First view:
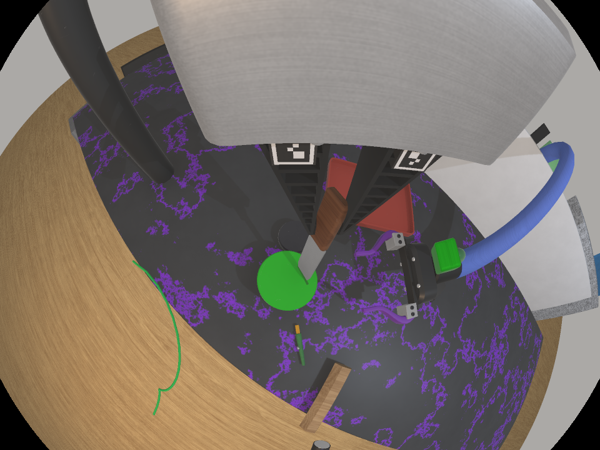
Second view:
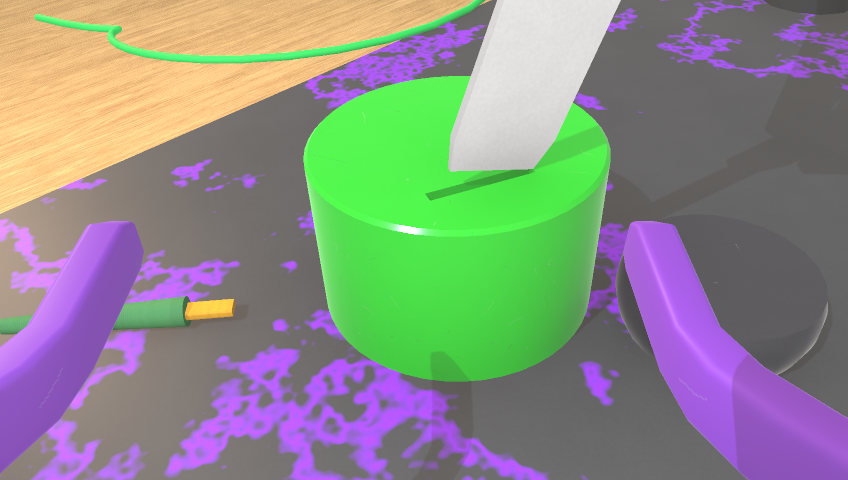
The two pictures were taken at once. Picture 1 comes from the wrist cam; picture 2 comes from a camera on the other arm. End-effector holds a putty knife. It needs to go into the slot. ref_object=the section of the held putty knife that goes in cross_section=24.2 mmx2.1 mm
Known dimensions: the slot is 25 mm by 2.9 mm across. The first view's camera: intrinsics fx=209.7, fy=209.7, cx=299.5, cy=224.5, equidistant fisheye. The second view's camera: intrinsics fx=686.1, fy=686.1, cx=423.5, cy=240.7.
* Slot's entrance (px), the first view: [302, 275]
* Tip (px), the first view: [302, 272]
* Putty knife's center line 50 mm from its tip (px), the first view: [313, 251]
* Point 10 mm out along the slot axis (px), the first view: [304, 274]
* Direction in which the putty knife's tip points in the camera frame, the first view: [-0.20, 0.62, 0.76]
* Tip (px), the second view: [491, 168]
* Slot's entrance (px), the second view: [481, 182]
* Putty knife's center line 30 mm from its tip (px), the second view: [544, 40]
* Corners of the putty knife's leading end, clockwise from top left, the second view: [448, 168], [530, 166], [533, 169], [450, 171]
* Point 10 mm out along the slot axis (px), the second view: [481, 142]
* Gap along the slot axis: 3.0 mm
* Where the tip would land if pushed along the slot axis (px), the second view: [491, 180]
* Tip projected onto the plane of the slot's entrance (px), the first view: [302, 273]

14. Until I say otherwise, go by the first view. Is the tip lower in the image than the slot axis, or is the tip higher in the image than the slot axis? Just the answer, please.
Higher

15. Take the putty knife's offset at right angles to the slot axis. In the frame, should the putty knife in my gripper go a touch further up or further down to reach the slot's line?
down

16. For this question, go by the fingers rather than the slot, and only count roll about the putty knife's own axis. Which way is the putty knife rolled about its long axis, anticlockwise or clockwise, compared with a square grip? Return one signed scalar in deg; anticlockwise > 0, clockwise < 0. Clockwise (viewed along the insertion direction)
30.0

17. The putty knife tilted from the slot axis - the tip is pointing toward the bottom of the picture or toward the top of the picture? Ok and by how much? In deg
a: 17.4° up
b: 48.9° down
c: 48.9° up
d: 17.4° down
d

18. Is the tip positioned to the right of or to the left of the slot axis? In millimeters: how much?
Left, 0.9 mm
